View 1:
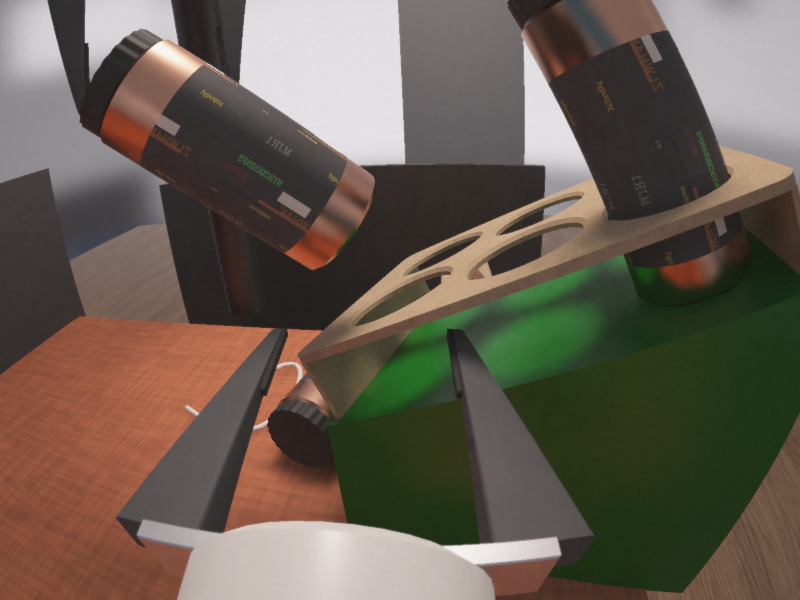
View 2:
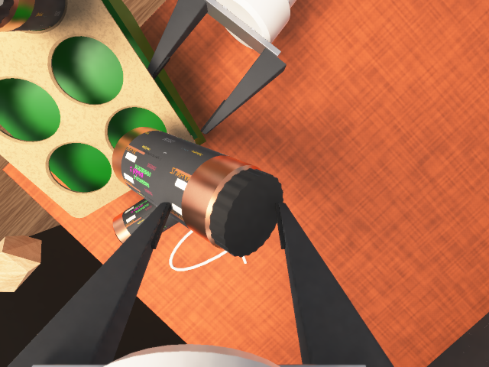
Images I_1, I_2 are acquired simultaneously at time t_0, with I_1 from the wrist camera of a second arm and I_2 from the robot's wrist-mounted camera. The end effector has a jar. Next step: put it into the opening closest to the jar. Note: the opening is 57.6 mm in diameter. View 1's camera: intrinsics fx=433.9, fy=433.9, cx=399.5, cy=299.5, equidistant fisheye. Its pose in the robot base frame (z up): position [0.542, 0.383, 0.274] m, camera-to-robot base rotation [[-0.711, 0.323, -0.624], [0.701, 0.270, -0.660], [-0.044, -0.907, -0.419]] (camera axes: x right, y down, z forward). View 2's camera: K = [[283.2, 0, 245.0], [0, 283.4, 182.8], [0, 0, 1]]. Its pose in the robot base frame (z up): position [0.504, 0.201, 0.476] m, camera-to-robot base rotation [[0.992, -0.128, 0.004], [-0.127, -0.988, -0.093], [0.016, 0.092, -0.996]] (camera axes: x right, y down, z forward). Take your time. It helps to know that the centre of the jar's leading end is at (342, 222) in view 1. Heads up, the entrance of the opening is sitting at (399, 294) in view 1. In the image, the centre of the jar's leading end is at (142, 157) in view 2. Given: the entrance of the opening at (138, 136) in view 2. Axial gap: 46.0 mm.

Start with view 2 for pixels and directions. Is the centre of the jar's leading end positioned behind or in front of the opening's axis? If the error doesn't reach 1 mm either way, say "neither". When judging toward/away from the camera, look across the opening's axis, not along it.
behind
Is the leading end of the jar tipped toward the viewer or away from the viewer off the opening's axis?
away
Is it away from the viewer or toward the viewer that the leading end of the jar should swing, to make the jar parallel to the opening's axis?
toward
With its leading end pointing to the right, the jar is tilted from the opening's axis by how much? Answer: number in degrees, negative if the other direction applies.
-29.7
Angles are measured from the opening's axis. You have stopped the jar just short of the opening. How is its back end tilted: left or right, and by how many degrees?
Right, 29.7°
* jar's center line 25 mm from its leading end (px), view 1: (301, 196)
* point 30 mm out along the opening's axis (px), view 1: (371, 243)
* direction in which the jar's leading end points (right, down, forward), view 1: [0.75, 0.47, 0.47]
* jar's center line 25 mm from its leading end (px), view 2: (157, 165)
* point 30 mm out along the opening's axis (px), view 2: (135, 146)
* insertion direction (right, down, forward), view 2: [-0.24, -0.48, 0.84]
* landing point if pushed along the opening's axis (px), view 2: (145, 139)
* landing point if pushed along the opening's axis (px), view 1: (385, 302)
